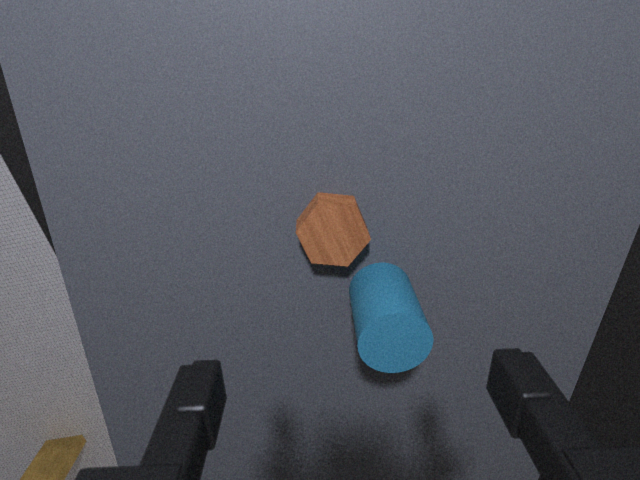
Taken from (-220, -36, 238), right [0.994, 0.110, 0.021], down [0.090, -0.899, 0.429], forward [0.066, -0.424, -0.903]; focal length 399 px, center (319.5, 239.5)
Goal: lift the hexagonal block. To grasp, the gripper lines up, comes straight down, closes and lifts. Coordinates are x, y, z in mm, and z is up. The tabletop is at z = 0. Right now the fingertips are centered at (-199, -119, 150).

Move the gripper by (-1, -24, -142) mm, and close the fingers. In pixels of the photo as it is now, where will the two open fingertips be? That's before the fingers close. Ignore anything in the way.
(266, 242) and (387, 237)

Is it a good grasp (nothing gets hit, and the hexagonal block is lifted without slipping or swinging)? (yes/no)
yes
